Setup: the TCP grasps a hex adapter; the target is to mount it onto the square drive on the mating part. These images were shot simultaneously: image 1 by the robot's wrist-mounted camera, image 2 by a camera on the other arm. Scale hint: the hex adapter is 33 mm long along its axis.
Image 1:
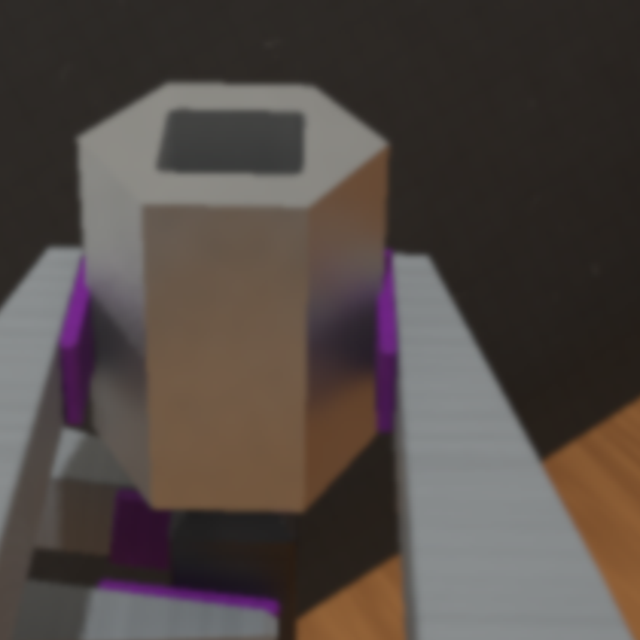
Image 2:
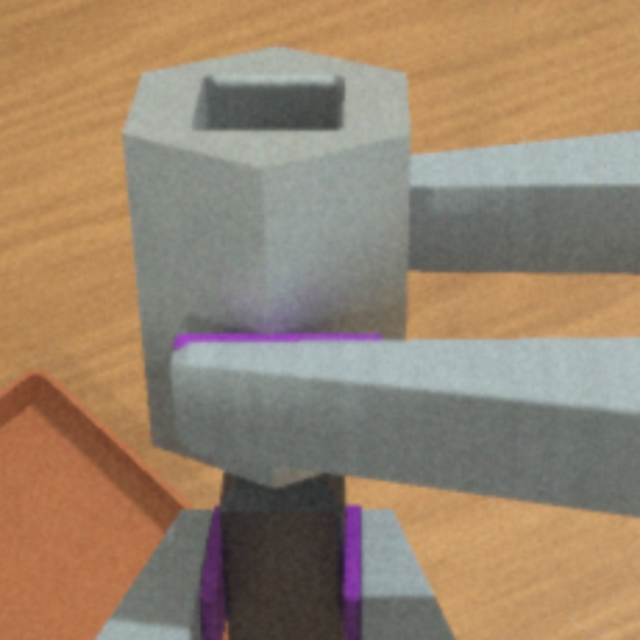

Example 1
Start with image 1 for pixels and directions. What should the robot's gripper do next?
It's lined up and straight, so guide it straight on.
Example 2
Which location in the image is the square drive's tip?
(235, 487)
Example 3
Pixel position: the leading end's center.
(235, 432)
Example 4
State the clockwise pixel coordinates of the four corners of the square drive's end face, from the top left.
(188, 453), (288, 456), (285, 522), (179, 519)
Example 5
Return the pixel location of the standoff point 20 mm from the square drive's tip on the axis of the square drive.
(234, 320)
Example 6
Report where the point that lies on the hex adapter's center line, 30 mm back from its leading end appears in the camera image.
(233, 165)
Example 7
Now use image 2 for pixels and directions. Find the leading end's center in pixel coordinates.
(281, 407)
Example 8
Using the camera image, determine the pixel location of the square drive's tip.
(283, 462)
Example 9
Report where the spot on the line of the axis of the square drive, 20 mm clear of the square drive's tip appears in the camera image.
(277, 292)
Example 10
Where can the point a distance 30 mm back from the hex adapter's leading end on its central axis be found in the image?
(271, 128)
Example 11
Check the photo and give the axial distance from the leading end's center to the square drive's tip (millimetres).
7 mm
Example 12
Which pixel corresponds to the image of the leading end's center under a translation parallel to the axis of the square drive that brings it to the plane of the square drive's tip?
(283, 462)
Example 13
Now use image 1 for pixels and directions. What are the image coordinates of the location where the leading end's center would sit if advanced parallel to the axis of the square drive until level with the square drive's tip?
(235, 487)
